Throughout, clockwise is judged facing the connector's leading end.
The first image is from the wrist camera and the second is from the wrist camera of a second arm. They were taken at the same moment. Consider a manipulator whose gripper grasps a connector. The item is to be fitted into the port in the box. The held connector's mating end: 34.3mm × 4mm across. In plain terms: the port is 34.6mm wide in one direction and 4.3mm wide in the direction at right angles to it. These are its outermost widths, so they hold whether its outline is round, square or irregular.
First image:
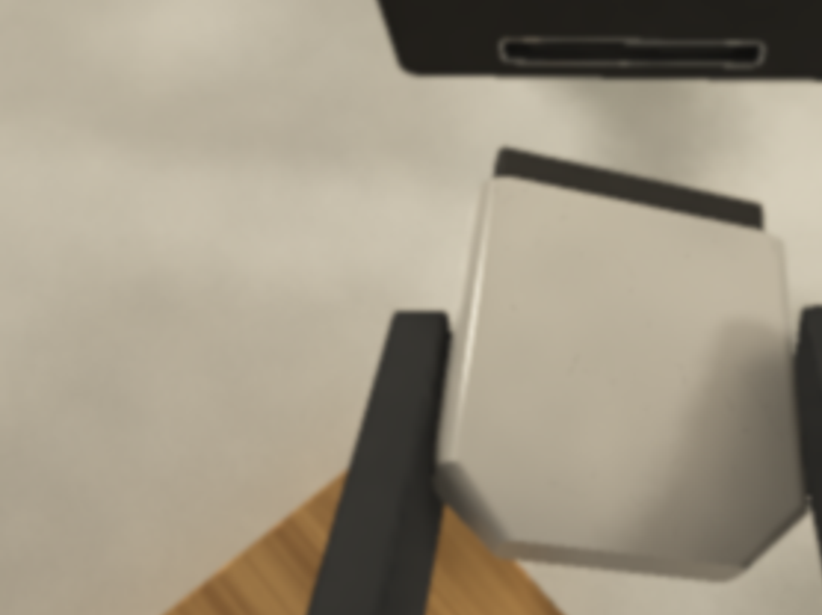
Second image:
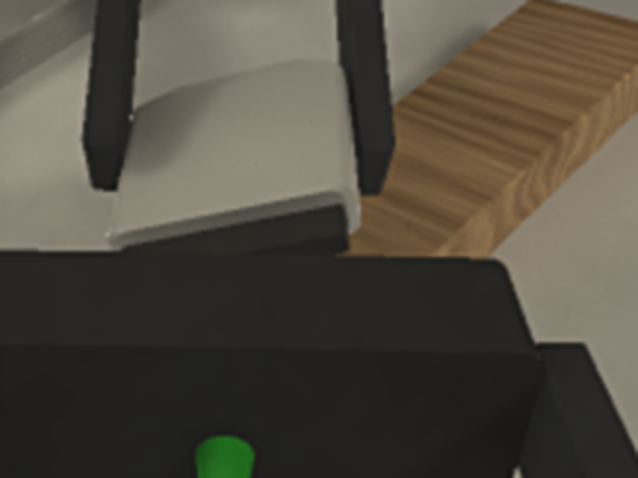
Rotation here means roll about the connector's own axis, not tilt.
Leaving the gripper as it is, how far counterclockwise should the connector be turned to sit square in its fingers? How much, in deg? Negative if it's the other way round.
-18
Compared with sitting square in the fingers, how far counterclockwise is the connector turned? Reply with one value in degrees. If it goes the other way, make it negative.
18
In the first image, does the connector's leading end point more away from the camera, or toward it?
away
